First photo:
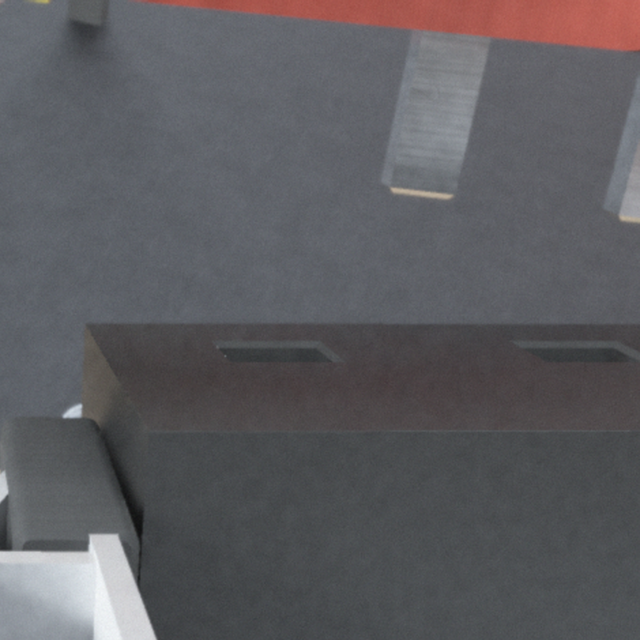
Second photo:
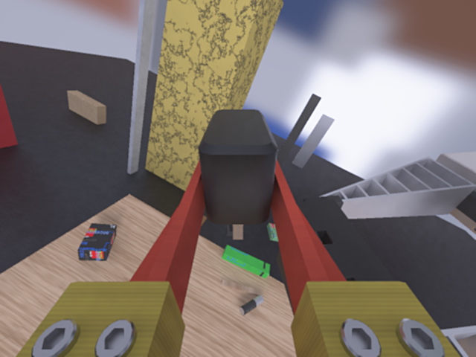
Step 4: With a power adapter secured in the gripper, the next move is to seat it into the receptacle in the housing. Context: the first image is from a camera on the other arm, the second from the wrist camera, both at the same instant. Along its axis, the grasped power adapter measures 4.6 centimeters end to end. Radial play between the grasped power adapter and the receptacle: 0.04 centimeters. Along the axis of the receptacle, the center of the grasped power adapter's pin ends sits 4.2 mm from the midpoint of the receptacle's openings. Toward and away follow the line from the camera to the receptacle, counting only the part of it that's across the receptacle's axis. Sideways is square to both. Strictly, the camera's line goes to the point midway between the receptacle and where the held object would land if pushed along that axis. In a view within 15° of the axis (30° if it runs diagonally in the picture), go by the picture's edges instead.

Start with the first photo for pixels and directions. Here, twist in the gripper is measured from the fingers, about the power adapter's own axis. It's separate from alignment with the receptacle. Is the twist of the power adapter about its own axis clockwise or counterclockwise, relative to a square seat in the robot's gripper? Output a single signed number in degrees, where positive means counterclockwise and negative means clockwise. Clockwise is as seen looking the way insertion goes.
0

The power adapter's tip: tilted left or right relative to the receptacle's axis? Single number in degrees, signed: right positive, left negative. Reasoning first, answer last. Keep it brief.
Tip at [528, 207]
10 mm back along its center line: [553, 104]
If it were straight, that would be at [543, 103]
The difference has a component of 10.7 px right
At about 11.32 px/mm, that's 10.7 / 11.32 = 0.9 mm
Its back end leans asin(0.9 / 10) = 5° that way, so its tip points left
Final answer: -5

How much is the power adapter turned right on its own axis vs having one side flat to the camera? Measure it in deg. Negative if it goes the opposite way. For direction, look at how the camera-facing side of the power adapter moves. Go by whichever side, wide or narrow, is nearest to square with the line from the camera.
+20

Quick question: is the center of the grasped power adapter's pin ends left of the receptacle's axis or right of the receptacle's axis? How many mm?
Right, 6.0 mm

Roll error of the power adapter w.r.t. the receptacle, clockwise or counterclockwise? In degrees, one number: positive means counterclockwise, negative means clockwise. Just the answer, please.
-8

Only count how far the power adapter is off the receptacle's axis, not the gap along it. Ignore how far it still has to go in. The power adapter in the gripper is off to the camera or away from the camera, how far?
Away from the camera, 45.6 mm.

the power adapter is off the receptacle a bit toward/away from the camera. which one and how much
away, 45.6 mm
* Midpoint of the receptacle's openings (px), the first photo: [430, 351]
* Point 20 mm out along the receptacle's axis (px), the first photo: [466, 60]
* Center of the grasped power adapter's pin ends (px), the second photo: [237, 216]
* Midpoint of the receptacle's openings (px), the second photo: [337, 259]
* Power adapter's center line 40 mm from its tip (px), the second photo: [237, 137]
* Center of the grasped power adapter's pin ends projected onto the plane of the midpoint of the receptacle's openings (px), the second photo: [238, 222]
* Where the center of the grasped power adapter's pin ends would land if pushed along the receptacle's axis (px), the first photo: [522, 248]
